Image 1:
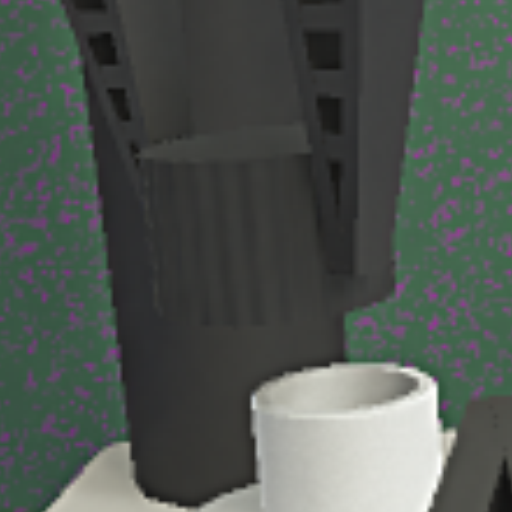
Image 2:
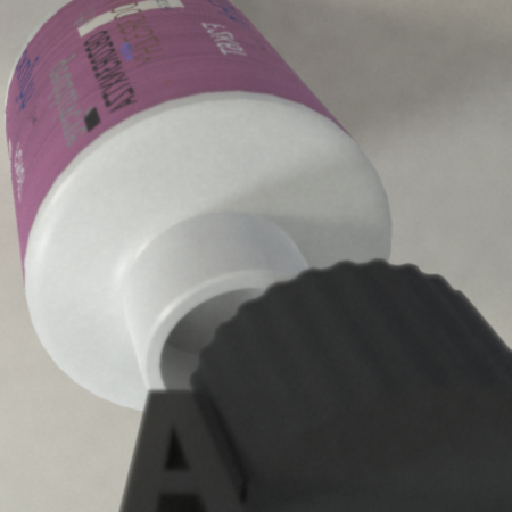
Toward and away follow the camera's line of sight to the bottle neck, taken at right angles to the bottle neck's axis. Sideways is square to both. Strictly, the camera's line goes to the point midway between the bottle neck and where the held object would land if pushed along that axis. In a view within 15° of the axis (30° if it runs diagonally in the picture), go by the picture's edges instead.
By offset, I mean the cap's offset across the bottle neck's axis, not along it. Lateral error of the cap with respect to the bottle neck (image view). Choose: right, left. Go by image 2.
Right
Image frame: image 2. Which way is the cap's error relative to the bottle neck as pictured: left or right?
Right
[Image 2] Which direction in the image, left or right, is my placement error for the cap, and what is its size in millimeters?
Right, 8.6 mm
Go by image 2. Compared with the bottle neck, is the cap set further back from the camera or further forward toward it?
Further forward
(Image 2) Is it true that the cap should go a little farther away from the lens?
Yes
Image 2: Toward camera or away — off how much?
1.6 mm toward the camera.
